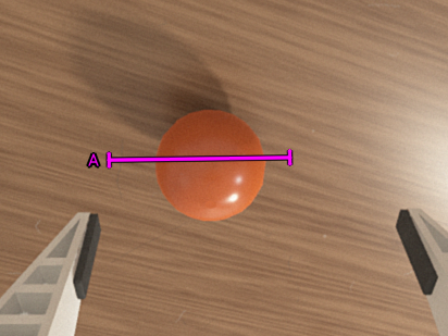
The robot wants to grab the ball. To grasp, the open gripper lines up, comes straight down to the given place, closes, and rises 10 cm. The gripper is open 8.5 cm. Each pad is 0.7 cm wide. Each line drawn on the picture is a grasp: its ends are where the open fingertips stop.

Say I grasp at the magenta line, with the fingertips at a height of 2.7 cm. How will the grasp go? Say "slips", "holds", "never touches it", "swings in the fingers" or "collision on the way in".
holds
